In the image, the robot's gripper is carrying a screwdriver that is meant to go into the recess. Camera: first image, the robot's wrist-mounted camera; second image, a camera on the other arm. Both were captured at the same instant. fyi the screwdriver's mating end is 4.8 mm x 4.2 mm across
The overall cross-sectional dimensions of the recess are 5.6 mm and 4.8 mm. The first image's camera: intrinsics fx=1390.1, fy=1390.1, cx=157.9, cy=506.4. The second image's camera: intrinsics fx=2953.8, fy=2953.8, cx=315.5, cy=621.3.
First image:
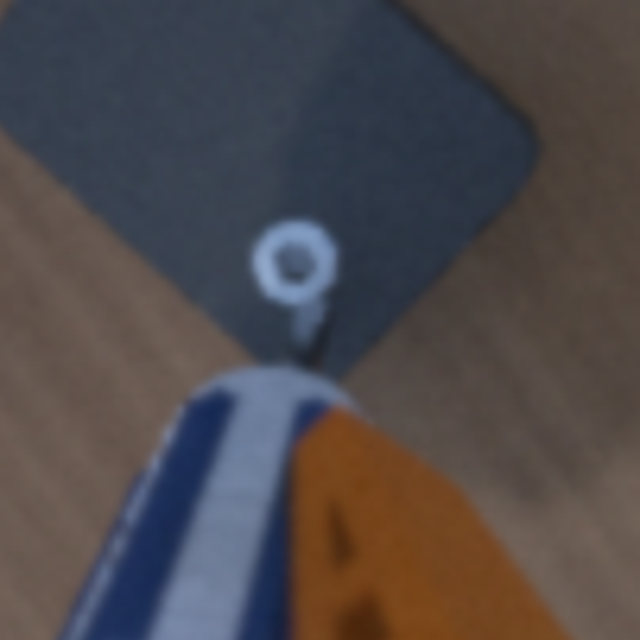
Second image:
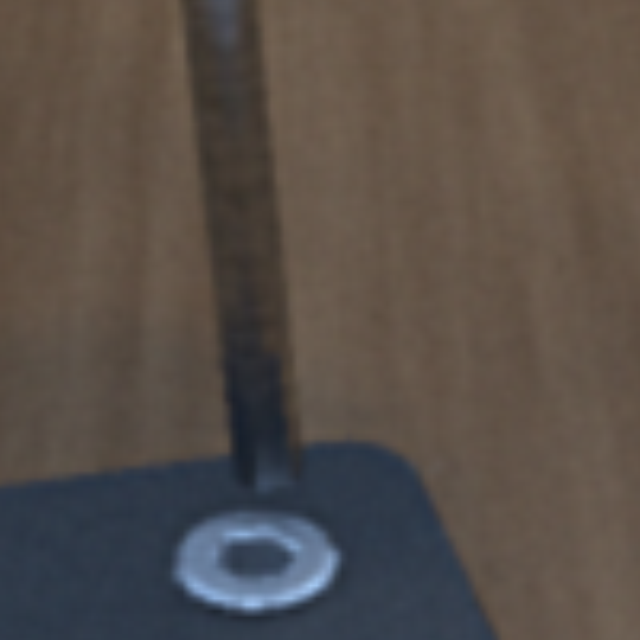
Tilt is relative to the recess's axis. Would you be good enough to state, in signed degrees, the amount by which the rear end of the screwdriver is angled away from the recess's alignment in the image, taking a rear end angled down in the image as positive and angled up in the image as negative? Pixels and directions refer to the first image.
+3°
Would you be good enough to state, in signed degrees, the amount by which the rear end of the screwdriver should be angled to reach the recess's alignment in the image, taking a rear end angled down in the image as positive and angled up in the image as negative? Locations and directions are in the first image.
-3°
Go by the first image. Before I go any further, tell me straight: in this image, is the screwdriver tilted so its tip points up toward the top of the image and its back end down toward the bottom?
Yes
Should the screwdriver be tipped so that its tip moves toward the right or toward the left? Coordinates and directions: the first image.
Its tip should move toward the right.
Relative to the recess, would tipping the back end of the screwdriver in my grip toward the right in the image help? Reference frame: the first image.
No
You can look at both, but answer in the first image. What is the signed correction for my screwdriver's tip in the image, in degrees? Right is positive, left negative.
8°
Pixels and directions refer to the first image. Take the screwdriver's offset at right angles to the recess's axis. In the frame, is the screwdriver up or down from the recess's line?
It's down from the line in the frame.
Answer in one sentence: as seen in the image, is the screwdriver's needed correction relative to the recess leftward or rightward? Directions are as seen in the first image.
Its needed correction is leftward.
